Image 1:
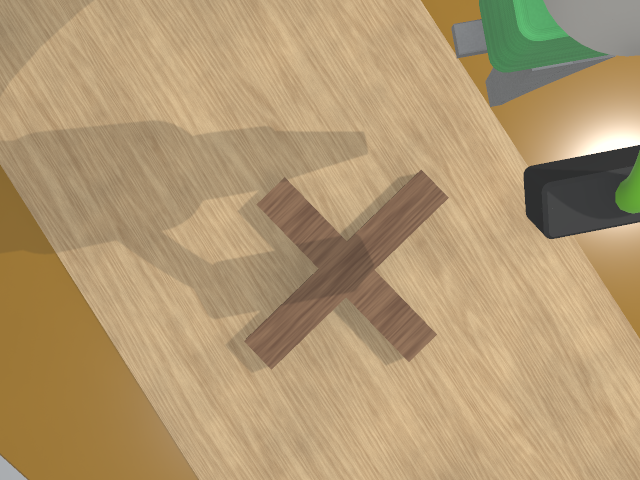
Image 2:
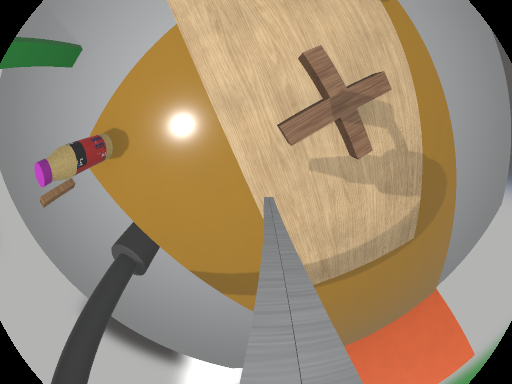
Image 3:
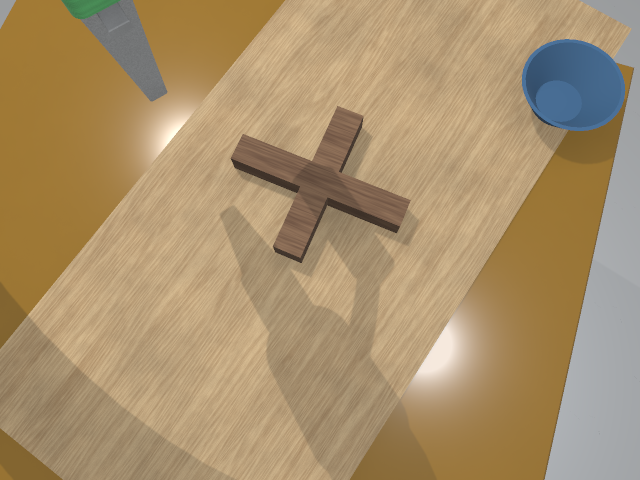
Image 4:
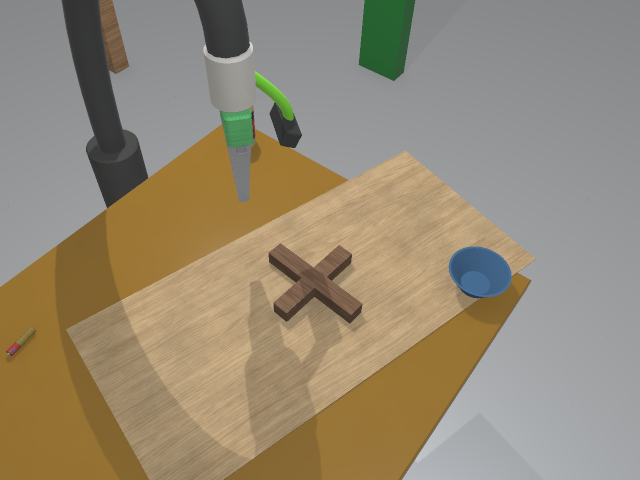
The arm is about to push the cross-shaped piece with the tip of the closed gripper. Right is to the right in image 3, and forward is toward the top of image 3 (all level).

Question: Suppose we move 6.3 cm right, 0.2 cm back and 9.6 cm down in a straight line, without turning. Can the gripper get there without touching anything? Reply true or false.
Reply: false
